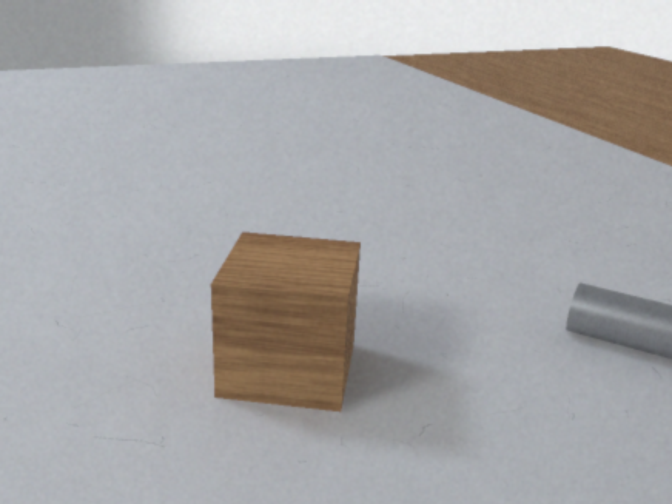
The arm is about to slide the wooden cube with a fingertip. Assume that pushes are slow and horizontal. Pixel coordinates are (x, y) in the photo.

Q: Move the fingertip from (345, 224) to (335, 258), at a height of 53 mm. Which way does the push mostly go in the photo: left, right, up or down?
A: down

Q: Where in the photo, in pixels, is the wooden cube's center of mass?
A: (289, 317)

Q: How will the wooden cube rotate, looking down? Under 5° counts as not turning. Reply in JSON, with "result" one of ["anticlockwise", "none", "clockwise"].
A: {"result": "clockwise"}
